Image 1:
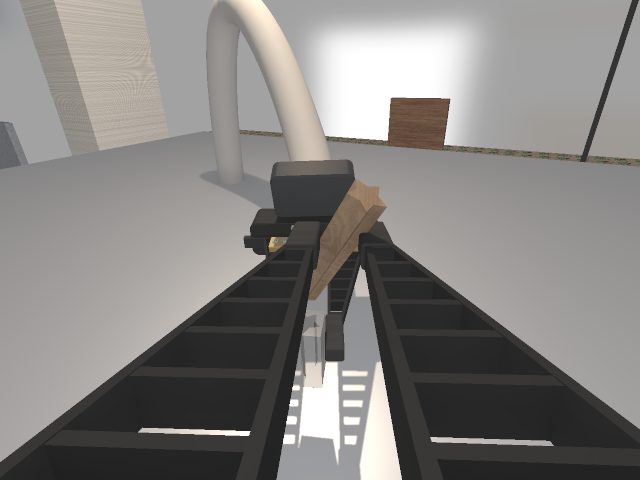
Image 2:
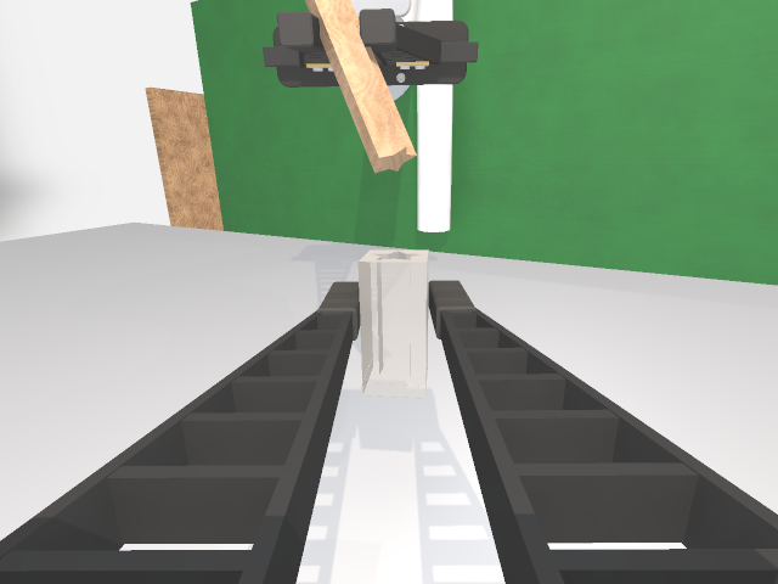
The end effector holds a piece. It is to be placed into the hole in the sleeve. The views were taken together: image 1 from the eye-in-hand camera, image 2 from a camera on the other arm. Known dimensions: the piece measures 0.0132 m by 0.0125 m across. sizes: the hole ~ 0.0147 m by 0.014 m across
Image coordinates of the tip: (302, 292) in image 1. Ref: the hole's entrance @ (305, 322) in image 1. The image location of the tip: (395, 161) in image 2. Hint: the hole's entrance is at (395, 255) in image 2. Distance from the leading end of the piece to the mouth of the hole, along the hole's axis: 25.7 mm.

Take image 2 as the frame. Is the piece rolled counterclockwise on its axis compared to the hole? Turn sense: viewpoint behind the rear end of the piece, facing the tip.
Yes
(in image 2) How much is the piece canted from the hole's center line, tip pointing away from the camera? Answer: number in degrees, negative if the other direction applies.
-25
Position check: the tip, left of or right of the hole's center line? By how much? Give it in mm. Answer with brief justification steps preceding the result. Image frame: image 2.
Tip at (395, 161), hole at (395, 255)
Gap along the axis ≈ 25.7 mm
Pushed straight in, it lands at (396, 250)
Its miss has a component of 0.3 px right
Scale that way ≈ 3.43 px/mm
Offset = 0.3 / 3.43 = 0.1 mm
Answer: Right, 0.1 mm
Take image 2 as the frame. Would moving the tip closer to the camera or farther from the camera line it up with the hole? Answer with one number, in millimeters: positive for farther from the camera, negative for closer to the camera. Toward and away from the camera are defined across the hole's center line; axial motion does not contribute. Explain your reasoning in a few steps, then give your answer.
Image 2: tip at (395, 161), hole at (395, 255)
Image 1: tip at (302, 292), hole at (305, 322)
Let g be the gap along the axis, d the offset away from image 2's camera, and s the offset to the right in image 2
s ≈ 0.1 mm
In image 2 it looks 26.7 mm out along the axis: 0.98 g + 0.18 d = 26.7
In image 1 it looks 13.2 mm out along the axis: 0.73 g - 0.68 d + 0.07 s = 13.2
Solving: g = 25.7 mm, d = 8.2 mm
Answer: -8.2
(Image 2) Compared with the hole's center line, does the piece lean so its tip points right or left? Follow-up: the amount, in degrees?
Right, 20°
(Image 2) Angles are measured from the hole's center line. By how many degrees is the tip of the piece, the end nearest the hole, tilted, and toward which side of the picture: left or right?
20° to the right
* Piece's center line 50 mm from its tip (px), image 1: (342, 231)
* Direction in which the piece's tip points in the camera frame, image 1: [-0.32, 0.54, 0.77]
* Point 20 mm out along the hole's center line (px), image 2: (395, 182)
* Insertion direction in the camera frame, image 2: [0.02, 0.96, 0.26]
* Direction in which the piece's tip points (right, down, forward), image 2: [0.36, 0.92, -0.17]
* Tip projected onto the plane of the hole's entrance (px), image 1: (304, 333)
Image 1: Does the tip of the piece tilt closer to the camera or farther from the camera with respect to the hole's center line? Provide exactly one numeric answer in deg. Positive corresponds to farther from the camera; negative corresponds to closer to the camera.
27
